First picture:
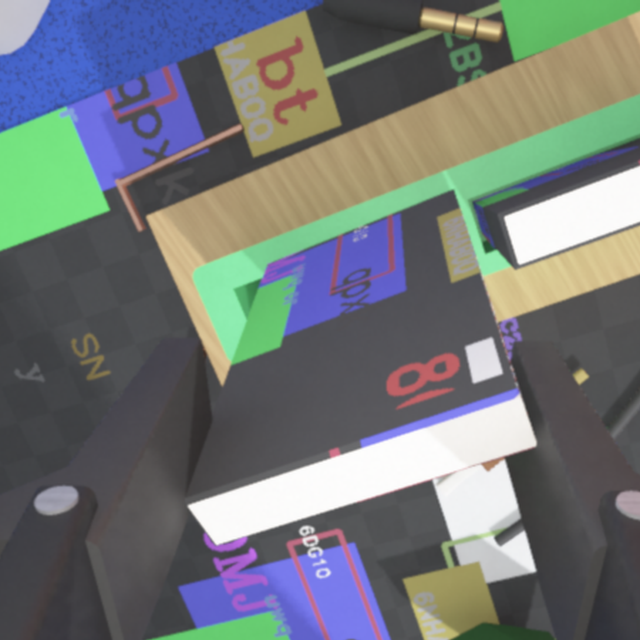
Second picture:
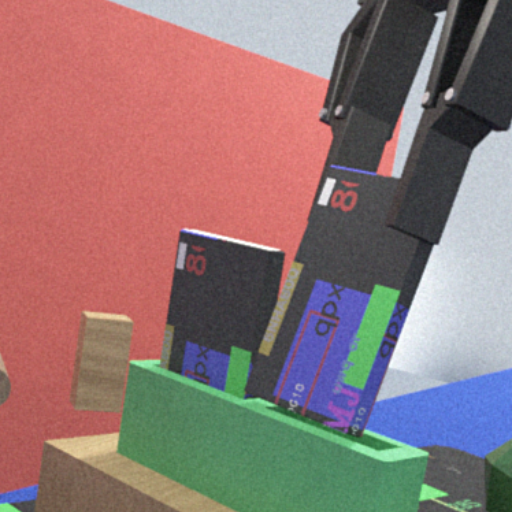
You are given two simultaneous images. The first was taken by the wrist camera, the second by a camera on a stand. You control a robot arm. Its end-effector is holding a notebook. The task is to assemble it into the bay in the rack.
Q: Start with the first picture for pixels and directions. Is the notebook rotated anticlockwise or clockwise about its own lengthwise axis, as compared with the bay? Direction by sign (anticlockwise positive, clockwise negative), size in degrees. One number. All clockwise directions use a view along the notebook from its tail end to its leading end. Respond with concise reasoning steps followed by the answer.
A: Across its leading end, its midline runs from [278, 279] to [458, 207]
Matched to the bay, that would run from [277, 277] to [459, 209]
So it's rolled about 1° anticlockwise
Answer: +1

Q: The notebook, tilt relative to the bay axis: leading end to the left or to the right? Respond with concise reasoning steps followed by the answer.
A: Leading end at [365, 244]
50 mm back along its center line: [361, 322]
If it were straight, that would be at [342, 263]
The difference has a component of 17.3 px to the right
At about 4.52 px/mm, that's 17.3 / 4.52 = 3.8 mm
Its tail end leans asin(3.8 / 50) = 4° that way, so its leading end points to the left
Answer: Left

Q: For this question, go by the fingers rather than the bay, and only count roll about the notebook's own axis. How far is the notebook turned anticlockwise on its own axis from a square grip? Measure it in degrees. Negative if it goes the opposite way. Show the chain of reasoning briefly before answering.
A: Across its leading end, its midline runs from [278, 279] to [458, 207]
Square in the fingers, that would run from [267, 243] to [463, 245]
So it's rolled about 23° anticlockwise
Answer: +23

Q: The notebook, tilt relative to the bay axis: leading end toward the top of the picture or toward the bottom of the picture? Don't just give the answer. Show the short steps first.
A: Leading end at [365, 244]
50 mm back along its center line: [361, 322]
If it were straight, that would be at [342, 263]
The difference has a component of 60.3 px toward the bottom of the picture
At about 4.56 px/mm, that's 60.3 / 4.56 = 13.2 mm
Its tail end leans asin(13.2 / 50) = 15° that way, so its leading end points toward the top of the picture
Answer: Up

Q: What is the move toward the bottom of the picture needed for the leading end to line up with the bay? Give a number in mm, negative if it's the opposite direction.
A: +10.1

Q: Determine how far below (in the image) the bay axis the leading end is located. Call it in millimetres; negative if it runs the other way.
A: -10.1
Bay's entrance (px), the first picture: [337, 278]
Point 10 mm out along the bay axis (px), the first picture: [332, 283]
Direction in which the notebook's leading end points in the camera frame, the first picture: [0.01, -0.55, 0.83]
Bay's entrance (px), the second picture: [330, 426]
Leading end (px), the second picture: [300, 414]
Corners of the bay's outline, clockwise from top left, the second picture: [263, 407], [288, 404], [402, 447], [378, 451]
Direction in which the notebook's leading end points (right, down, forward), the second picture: [-0.36, 0.93, -0.04]
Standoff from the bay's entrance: 2.2 mm
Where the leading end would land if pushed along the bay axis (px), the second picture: [299, 419]
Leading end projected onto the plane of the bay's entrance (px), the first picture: [366, 243]
